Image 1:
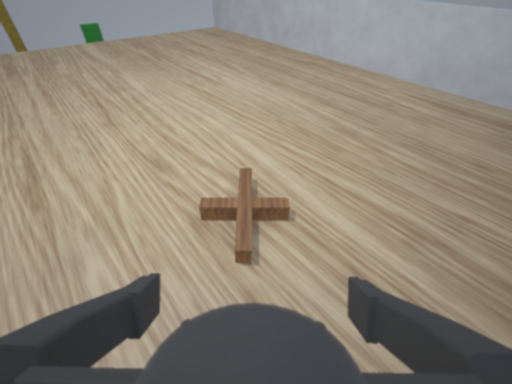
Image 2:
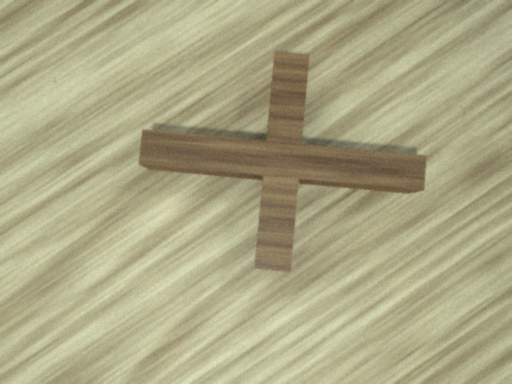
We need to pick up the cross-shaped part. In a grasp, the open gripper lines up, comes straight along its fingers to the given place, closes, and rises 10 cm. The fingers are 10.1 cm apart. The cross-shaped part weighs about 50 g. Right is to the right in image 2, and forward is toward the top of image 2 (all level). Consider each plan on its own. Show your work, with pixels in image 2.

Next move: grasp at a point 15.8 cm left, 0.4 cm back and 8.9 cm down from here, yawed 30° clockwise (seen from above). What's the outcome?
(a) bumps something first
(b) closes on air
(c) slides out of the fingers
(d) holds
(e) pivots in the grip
Open fingertips: (212, 261) and (331, 99)
Their height above the table: 1.1 cm
Way in: clear.
The fingers overlap it by 2.8 cm from their tips.
Width at the pads: 7.5 cm
Once gripped, the pads press on it about 15° from head-on.
Weight: about 50 g
Center of mass: (281, 162)
The pads can hold that.
Answer: d

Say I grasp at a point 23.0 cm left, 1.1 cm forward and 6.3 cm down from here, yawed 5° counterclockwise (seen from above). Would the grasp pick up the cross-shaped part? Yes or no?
Open fingertips: (106, 254) and (116, 29)
Their height above the table: 3.7 cm
Way in: clear.
Between the pads: nothing. They close 1.0 cm to the side of it.
Answer: No

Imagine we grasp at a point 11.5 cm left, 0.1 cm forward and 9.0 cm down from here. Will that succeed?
Open fingertips: (348, 270) and (367, 71)
Their height above the table: 1.0 cm
Way in: clear.
The fingers overlap it by 3.0 cm from their tips.
Width at the pads: 1.6 cm
Once gripped, the pads press on it head-on.
Weight: about 50 g
Center of mass: (281, 162)
The pads can hold that.
Answer: Yes
